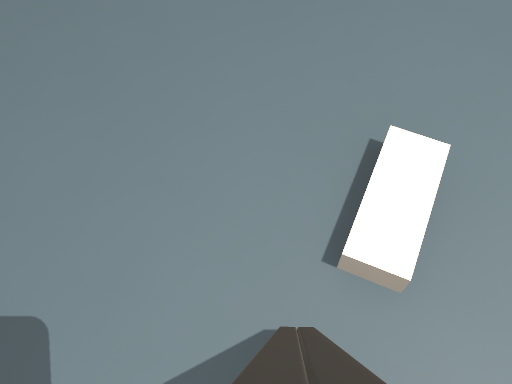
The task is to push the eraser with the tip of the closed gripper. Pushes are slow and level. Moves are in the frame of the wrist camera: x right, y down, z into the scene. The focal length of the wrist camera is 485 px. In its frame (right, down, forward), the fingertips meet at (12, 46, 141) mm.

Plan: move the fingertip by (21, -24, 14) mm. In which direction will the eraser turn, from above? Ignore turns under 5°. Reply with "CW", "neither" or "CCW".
neither

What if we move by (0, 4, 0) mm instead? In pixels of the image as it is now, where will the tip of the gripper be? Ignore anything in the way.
(296, 362)

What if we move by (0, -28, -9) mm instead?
(299, 257)
